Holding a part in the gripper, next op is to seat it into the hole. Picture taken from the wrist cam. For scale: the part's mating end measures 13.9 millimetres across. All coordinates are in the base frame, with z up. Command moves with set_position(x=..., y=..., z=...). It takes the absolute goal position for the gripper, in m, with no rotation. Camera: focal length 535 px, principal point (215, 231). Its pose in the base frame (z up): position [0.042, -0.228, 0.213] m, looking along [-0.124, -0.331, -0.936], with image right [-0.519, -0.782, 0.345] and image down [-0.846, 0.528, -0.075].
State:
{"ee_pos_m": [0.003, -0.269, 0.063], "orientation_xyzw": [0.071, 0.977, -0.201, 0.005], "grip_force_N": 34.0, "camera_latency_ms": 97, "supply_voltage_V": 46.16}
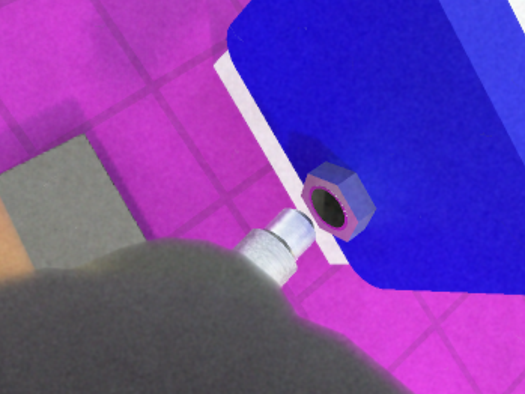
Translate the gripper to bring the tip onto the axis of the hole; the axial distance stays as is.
set_position(x=0.002, y=-0.269, z=0.063)
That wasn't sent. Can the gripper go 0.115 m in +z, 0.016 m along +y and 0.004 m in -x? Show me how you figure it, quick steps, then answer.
Now at [0.003, -0.269, 0.063]
Move by [-0.004, 0.016, 0.115]
x: 0.003 - 0.004 = -0.001
y: -0.269 + 0.016 = -0.253
z: 0.063 + 0.115 = 0.178
Answer: set_position(x=-0.001, y=-0.253, z=0.178)
